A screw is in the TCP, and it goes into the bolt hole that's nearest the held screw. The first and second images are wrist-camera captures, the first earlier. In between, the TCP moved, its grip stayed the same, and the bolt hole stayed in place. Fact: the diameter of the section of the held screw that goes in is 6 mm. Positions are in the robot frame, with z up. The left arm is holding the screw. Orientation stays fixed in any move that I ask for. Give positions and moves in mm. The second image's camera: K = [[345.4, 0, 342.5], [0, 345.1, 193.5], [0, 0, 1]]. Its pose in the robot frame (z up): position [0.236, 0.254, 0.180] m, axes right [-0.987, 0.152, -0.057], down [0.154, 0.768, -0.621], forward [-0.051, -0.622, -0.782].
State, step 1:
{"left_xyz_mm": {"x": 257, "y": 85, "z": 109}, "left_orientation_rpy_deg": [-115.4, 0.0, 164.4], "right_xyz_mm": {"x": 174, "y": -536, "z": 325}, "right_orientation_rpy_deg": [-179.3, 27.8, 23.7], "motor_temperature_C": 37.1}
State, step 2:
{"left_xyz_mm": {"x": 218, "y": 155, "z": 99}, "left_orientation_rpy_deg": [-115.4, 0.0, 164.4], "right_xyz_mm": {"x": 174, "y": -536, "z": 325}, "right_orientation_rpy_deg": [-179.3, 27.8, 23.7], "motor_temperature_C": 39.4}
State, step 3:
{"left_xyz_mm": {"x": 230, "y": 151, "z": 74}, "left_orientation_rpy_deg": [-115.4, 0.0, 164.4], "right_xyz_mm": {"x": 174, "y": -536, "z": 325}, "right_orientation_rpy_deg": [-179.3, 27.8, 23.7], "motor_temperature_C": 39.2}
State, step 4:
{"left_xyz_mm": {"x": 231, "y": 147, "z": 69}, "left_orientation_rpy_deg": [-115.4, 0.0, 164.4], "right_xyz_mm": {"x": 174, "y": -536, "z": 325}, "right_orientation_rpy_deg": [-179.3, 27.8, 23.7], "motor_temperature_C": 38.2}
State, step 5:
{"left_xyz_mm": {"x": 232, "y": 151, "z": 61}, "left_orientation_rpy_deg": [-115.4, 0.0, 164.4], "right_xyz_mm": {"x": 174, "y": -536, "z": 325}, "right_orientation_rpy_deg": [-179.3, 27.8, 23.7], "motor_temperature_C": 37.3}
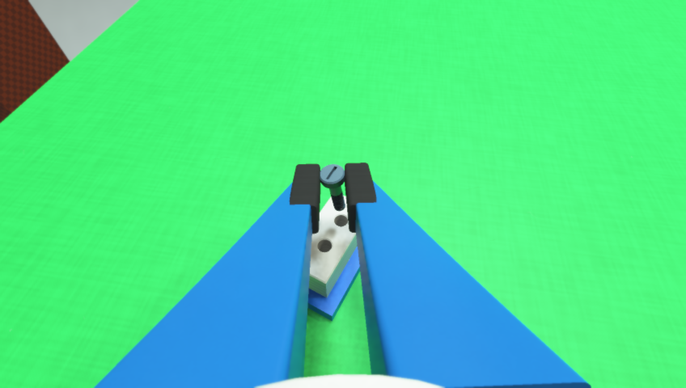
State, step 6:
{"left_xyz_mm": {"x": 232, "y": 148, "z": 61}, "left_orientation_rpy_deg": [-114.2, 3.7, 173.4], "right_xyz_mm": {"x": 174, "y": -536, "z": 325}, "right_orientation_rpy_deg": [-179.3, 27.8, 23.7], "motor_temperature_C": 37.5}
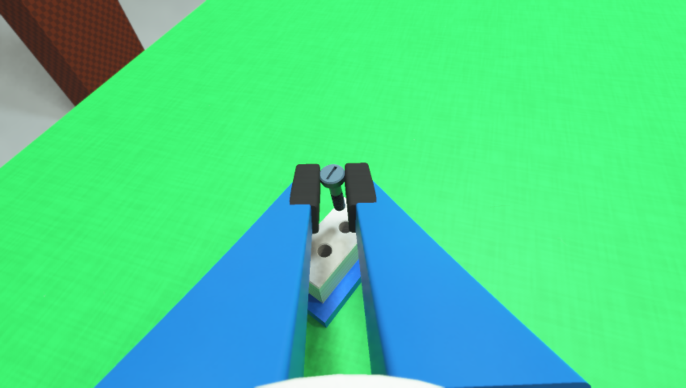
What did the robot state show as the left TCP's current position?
{"x": 232, "y": 148, "z": 61}
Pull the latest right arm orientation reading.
[-179.3, 27.8, 23.7]
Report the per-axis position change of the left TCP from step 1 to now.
{"x": -25, "y": 63, "z": -48}
